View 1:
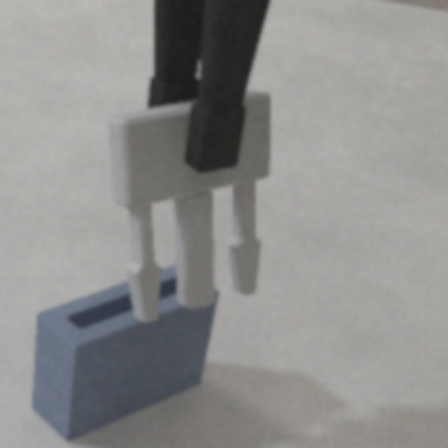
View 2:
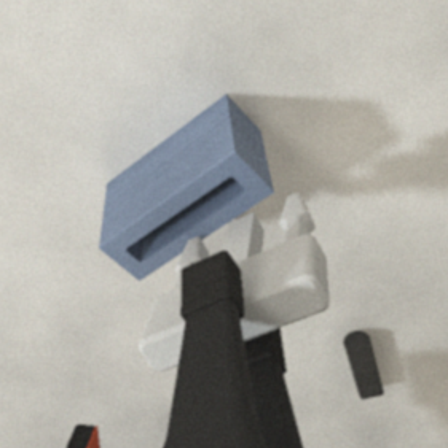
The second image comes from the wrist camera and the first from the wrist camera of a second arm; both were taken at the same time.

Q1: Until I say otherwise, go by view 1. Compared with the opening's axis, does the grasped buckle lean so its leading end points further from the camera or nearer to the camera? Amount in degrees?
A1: nearer, 13°
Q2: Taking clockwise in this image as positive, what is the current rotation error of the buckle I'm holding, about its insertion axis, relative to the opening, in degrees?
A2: +10°
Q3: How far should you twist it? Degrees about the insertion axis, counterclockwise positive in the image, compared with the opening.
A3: +10
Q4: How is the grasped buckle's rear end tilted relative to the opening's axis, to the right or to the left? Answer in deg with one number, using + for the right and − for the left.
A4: -11
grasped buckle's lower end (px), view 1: [196, 304]
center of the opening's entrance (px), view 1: [130, 301]
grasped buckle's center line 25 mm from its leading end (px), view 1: [193, 209]
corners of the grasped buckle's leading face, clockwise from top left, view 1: [133, 316], [243, 287], [257, 292], [145, 323]
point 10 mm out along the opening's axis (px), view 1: [135, 268]
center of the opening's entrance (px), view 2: [183, 221]
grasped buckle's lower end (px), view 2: [246, 226]
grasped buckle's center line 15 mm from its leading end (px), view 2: [242, 251]
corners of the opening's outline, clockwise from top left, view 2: [124, 249], [231, 175], [247, 191], [140, 263]
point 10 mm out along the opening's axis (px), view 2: [184, 245]
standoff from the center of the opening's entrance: 1.5 mm
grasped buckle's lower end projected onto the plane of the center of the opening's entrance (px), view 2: [246, 222]
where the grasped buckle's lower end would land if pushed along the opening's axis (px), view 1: [195, 309]
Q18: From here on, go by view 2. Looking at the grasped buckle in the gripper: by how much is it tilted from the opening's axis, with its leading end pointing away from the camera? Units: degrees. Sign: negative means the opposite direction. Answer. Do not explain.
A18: +14
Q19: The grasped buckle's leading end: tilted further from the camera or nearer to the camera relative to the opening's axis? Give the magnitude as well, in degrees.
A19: further, 14°
